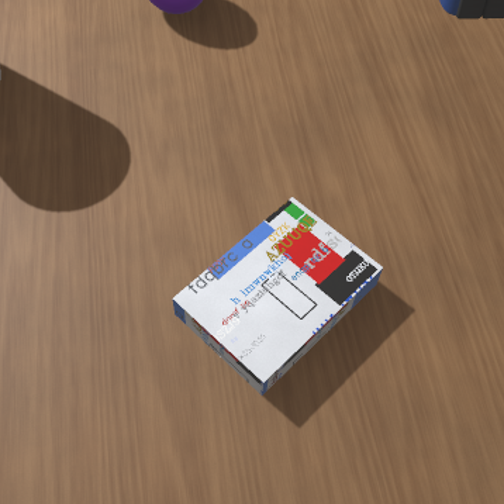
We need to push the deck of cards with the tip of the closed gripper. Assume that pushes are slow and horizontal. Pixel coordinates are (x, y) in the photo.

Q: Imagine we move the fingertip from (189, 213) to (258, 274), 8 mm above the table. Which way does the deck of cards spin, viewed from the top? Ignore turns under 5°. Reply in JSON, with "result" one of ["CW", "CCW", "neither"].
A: {"result": "neither"}
